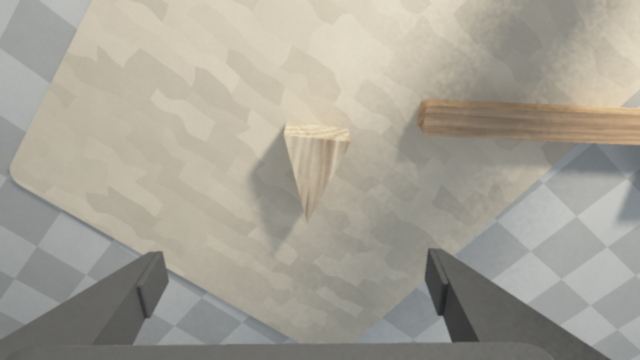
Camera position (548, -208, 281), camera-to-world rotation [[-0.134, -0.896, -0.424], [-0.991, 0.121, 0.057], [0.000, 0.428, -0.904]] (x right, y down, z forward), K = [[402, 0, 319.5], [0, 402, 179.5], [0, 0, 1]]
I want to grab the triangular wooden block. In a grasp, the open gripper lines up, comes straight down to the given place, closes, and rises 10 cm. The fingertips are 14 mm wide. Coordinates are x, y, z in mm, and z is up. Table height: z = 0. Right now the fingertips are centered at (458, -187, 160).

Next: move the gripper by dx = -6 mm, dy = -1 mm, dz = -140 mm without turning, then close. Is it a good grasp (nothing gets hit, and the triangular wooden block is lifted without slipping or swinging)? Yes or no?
Yes

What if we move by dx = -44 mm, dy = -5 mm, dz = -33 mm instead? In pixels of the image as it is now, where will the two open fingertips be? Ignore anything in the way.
(225, 295) and (421, 293)

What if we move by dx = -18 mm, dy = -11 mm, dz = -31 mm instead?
(224, 252) and (434, 250)

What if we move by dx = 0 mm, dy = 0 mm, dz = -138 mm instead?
(236, 139) and (377, 138)

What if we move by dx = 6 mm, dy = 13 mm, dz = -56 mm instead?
(175, 188) and (371, 185)

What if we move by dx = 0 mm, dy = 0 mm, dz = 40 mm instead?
(119, 353) and (461, 350)

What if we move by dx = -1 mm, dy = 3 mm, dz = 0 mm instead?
(158, 269) and (416, 267)

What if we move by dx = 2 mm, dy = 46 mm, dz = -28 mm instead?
(85, 234) and (304, 232)
